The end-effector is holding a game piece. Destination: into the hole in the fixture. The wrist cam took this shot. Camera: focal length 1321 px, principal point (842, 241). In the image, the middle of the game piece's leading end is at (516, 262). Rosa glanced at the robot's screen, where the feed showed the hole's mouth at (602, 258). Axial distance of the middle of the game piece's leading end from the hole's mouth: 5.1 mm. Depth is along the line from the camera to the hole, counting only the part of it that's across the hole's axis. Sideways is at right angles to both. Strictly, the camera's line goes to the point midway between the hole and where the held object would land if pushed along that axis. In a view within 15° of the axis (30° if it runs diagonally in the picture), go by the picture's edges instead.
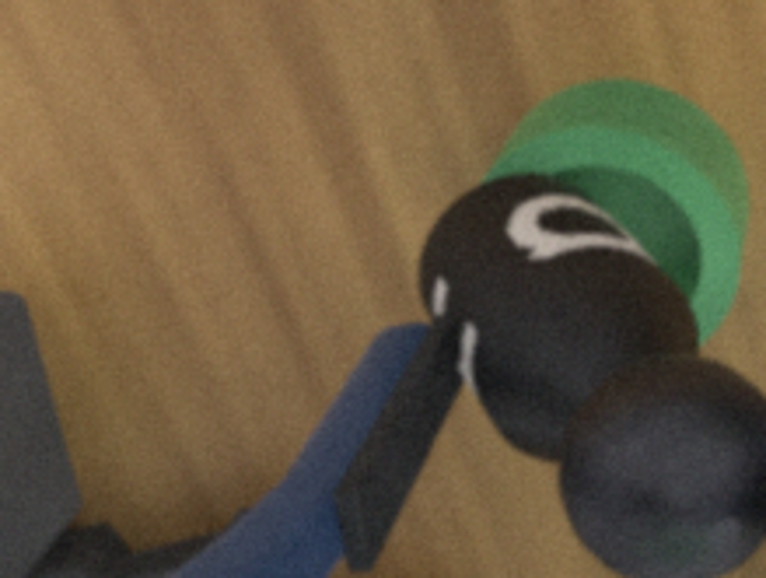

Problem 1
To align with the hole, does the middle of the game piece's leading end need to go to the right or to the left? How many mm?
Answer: right, 5.8 mm
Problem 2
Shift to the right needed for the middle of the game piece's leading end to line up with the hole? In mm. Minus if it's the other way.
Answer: 5.8
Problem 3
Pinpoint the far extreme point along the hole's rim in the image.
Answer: (566, 336)
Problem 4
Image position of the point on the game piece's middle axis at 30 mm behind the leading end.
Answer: (681, 476)
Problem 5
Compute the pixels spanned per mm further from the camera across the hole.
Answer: 11.3
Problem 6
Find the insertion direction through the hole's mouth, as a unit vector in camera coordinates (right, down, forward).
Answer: [0.00, -0.43, 0.90]
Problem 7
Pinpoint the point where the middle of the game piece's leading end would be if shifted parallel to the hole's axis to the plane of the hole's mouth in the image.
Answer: (531, 233)
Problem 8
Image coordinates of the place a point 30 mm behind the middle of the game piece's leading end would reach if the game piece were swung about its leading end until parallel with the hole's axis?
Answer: (391, 511)
